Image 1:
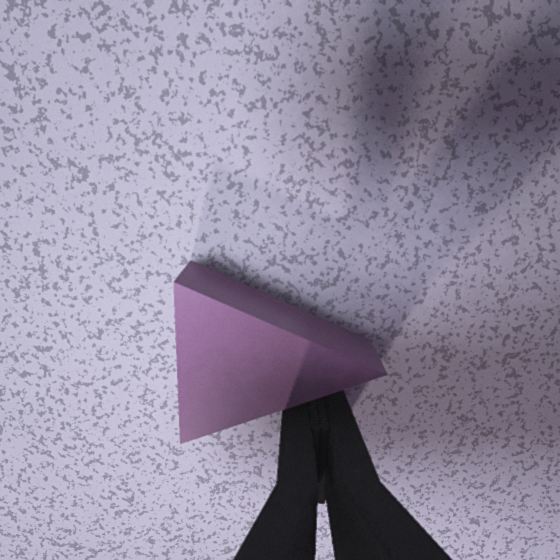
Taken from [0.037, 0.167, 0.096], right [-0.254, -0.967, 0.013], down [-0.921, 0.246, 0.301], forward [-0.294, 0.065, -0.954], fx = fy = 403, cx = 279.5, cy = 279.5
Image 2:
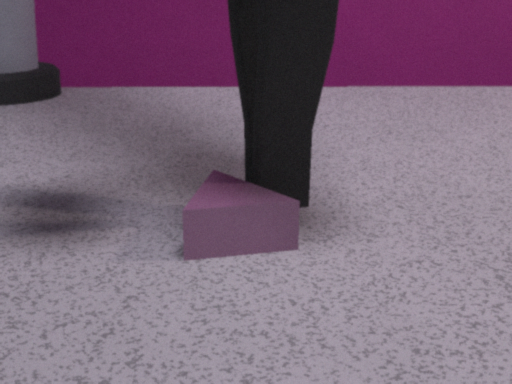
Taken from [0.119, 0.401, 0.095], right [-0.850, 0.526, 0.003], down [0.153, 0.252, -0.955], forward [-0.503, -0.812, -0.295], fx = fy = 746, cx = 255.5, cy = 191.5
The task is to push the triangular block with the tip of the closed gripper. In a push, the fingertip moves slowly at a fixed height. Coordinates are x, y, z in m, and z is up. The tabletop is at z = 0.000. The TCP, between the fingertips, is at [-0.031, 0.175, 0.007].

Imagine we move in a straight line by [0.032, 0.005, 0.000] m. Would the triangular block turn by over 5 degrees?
Yes.

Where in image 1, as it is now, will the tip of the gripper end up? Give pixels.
[261, 317]
